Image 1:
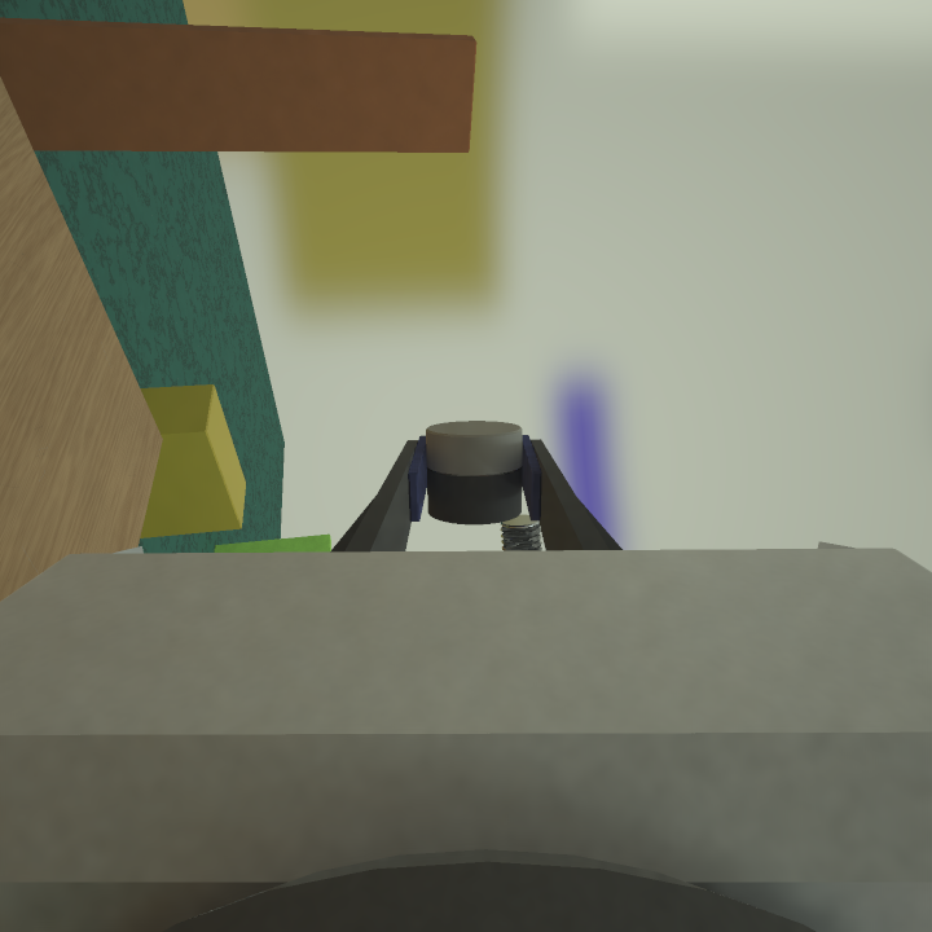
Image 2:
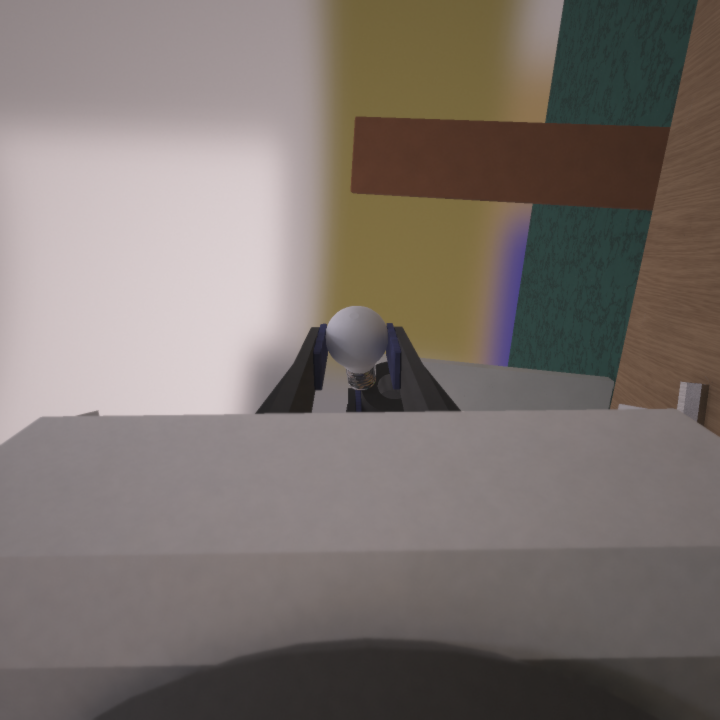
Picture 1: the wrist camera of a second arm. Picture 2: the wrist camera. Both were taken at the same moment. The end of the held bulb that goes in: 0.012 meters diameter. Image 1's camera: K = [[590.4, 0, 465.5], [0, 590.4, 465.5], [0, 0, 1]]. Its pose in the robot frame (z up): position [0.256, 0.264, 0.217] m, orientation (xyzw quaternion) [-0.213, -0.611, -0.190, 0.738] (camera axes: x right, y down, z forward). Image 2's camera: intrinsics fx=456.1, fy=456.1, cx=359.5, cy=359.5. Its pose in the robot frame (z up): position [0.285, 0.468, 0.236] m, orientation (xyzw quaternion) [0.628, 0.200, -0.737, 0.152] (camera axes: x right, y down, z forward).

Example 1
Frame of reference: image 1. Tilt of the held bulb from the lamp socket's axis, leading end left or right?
left
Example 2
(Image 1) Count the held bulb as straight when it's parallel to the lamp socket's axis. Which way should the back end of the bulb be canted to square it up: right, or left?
It should be canted left.
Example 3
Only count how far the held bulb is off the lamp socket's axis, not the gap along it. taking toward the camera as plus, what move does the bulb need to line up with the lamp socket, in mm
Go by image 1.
+1.7 mm
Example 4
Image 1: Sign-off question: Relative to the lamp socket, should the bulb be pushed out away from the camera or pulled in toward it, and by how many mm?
In toward the camera, 1.7 mm
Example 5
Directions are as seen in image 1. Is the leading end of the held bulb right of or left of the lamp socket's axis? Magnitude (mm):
13.0 mm right
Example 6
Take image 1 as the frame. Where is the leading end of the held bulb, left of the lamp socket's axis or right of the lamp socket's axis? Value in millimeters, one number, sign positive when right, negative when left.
13.0
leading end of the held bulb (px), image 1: (520, 520)
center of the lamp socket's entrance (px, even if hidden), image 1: (474, 510)
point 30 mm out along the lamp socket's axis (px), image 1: (475, 606)
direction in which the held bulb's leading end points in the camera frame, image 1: [-0.09, -0.98, -0.19]
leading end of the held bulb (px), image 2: (361, 379)
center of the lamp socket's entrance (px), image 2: (393, 386)
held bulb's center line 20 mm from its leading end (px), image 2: (358, 348)
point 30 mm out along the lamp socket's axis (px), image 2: (398, 336)
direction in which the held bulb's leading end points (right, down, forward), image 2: [0.07, 0.62, 0.78]
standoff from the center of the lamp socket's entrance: 3.4 mm
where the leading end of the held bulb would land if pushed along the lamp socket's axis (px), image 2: (361, 384)
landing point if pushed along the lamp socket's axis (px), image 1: (520, 508)
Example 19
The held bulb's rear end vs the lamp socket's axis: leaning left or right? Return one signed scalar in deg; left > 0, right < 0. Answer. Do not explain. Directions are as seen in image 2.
4.2
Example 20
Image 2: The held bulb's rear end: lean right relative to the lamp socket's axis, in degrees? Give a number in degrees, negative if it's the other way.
-4.2
